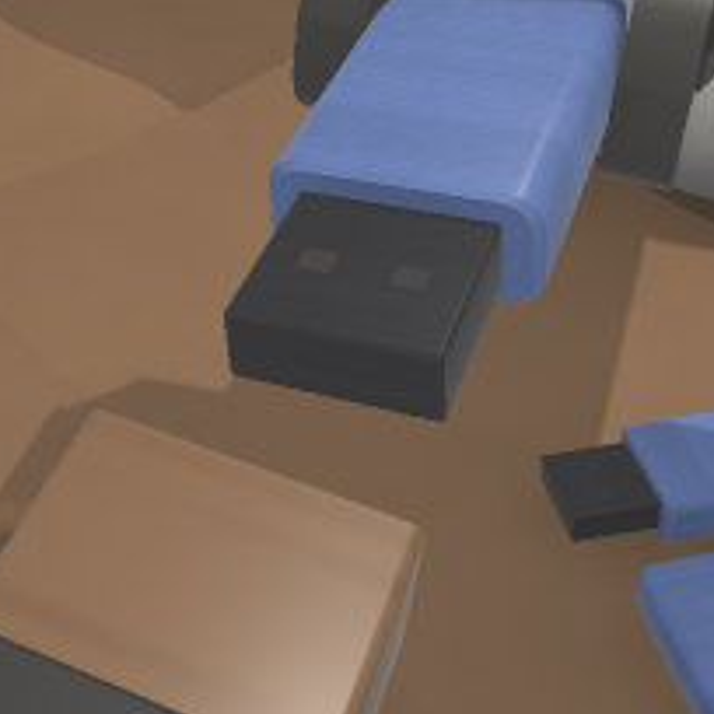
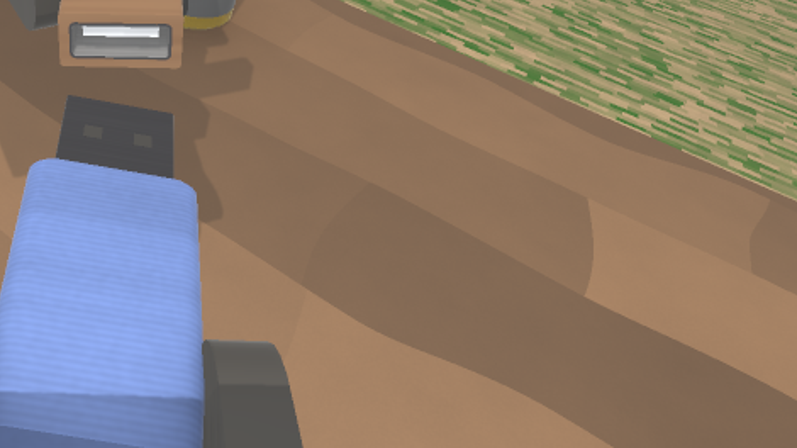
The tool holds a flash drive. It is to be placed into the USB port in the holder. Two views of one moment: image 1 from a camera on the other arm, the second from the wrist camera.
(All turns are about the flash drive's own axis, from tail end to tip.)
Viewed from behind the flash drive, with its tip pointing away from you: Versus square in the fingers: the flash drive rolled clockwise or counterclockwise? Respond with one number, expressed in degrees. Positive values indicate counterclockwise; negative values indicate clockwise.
-8

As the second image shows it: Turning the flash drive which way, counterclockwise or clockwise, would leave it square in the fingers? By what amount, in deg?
8° counterclockwise

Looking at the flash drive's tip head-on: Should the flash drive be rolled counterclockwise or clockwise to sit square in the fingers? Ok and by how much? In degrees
8° clockwise

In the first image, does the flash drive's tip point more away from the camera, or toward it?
toward
